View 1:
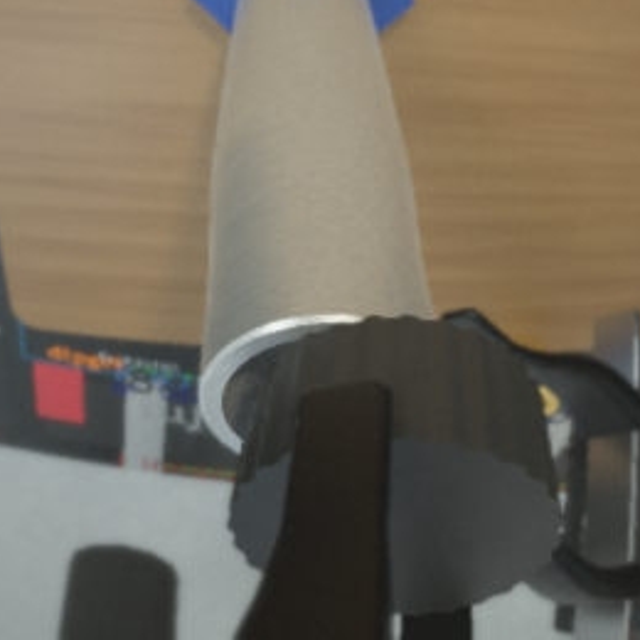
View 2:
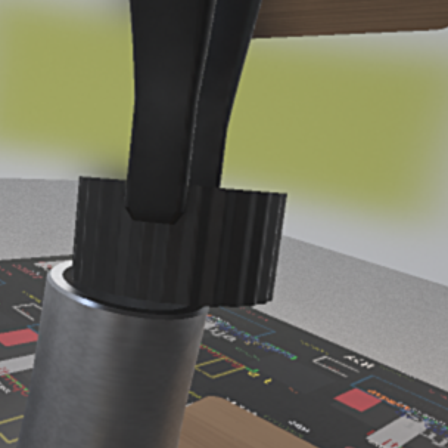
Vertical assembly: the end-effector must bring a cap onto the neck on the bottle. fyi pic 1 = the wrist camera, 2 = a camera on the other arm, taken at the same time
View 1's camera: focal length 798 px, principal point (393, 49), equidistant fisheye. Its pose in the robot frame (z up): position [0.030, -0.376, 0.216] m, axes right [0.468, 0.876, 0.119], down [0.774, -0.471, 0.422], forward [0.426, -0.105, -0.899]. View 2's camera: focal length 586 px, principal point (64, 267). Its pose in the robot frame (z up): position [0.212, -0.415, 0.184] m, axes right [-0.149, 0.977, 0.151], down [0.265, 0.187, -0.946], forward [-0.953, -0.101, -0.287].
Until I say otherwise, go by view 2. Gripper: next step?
Tilt the cap's rear end 5° right and 7° towards the camera, pivoting on its leading end. Shift the cap 8 mm left and 4 mm away from the camera. Then guide it straight on.
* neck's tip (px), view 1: (325, 406)
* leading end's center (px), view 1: (397, 422)
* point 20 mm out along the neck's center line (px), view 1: (336, 540)
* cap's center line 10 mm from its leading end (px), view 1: (396, 484)
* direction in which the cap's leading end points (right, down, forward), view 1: [0.02, -0.36, 0.93]
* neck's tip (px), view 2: (128, 284)
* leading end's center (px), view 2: (169, 284)
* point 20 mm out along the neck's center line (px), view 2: (147, 183)
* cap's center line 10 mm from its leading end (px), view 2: (175, 230)
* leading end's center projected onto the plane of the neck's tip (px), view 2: (166, 299)
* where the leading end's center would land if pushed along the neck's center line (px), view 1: (394, 405)
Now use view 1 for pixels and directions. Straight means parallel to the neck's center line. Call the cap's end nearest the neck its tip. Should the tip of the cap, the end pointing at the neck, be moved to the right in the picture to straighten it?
No
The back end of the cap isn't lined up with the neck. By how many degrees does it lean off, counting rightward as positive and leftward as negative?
-8°
